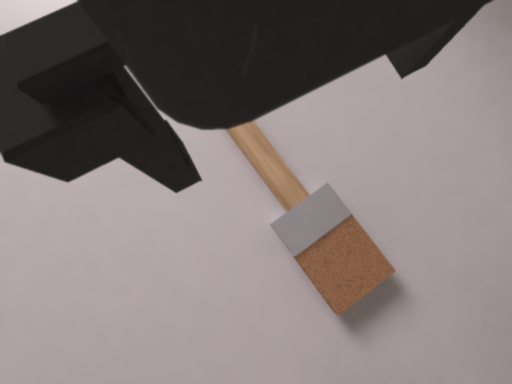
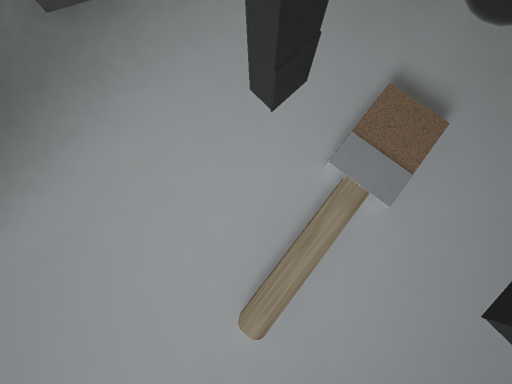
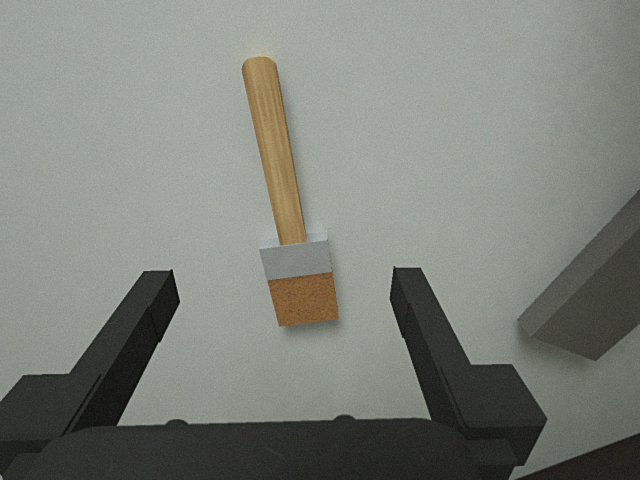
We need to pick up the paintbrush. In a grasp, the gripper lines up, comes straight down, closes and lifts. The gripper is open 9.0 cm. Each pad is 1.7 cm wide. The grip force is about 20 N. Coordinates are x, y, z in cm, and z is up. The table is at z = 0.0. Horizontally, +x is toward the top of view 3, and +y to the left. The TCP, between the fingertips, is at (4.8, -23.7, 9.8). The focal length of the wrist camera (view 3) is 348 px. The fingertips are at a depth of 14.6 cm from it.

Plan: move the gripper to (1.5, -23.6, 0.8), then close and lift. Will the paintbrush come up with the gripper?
Yes.

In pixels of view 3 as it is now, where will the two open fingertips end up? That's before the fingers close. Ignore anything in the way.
(226, 246) and (356, 245)

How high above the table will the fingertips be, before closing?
0.8 cm

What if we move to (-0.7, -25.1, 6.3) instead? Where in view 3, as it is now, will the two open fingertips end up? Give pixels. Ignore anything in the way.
(239, 326) and (392, 323)

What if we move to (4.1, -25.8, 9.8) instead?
(228, 297) and (437, 293)

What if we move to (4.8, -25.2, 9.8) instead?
(213, 285) and (427, 282)

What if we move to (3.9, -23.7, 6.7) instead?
(199, 263) and (377, 261)

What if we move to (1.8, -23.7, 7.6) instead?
(202, 307) and (376, 305)

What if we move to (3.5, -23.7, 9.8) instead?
(182, 308) and (388, 305)

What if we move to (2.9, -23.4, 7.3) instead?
(193, 286) and (371, 283)

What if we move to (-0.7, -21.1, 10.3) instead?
(140, 384) and (329, 380)
